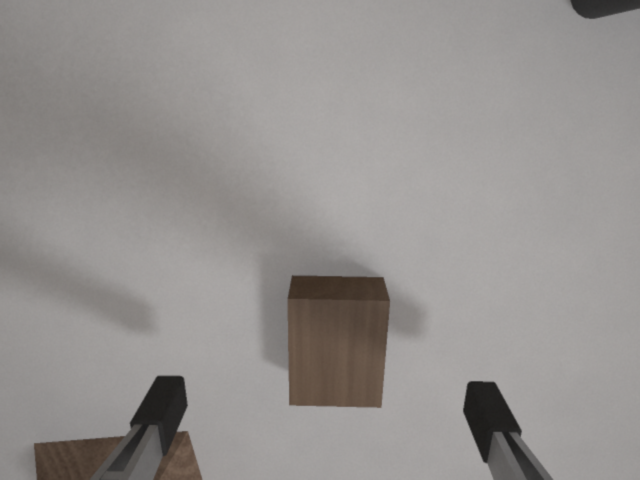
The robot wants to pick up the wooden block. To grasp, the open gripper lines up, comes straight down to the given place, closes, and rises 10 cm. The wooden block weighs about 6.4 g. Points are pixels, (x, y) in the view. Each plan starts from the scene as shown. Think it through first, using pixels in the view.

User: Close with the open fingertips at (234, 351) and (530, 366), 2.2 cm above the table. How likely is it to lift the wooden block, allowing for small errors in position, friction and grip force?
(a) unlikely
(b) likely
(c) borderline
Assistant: Way in: clear.
Between the pads: nothing. They close 0.9 cm short of it.
Answer: a

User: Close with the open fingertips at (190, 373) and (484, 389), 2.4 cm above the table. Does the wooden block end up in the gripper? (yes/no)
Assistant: Way in: clear.
Between the pads: nothing. They close 1.0 cm short of it.
Answer: no
